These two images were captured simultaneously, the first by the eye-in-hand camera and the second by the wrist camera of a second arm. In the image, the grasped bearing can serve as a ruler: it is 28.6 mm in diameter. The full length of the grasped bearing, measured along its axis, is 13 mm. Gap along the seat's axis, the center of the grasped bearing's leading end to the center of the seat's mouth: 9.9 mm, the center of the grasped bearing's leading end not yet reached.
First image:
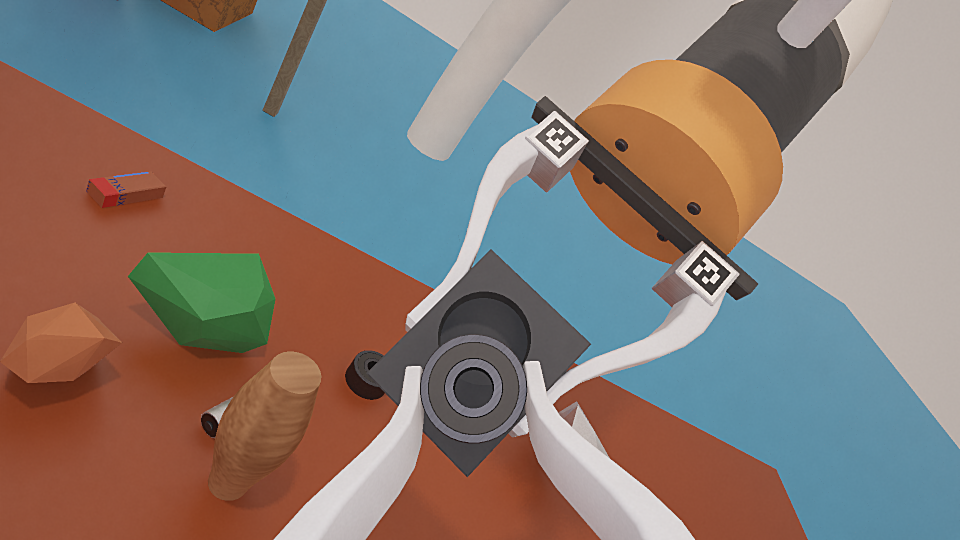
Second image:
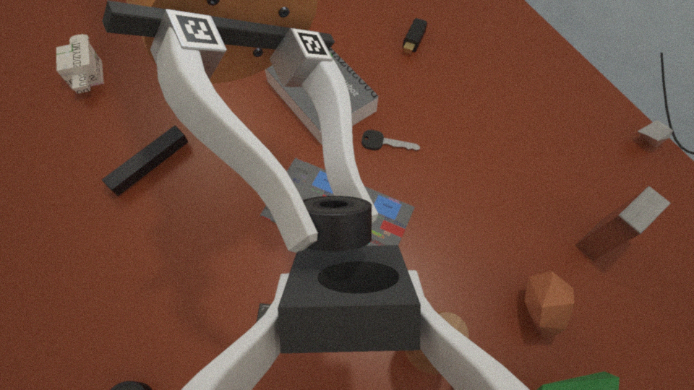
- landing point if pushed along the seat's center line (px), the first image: x=474, y=389
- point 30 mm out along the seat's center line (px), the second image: x=356, y=193
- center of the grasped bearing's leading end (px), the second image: x=334, y=238
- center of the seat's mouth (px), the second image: x=358, y=275
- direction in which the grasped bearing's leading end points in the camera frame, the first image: [-0.01, 0.23, 0.97]
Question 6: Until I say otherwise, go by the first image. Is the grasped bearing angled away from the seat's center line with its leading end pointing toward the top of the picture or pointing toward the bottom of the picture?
down
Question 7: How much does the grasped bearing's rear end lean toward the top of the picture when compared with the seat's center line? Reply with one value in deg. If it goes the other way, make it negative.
2
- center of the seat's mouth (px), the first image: x=484, y=337
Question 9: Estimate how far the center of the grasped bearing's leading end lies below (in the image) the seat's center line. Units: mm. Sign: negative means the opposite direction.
15.7
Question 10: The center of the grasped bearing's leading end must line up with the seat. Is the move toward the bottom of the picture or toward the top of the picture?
up
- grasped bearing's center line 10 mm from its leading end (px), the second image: x=333, y=212
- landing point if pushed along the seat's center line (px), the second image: x=334, y=262
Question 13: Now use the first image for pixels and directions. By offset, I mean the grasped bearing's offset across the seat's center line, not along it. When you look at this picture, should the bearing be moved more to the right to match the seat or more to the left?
right
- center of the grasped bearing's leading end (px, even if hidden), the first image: x=473, y=389
